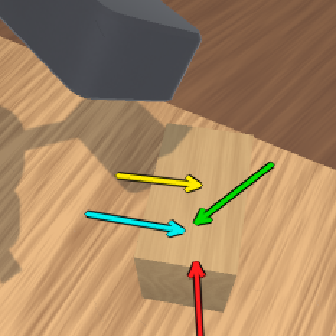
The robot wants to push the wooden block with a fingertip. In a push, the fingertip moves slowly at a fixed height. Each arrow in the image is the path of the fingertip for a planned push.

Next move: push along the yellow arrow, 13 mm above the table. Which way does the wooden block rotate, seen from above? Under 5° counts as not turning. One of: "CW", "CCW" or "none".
CW
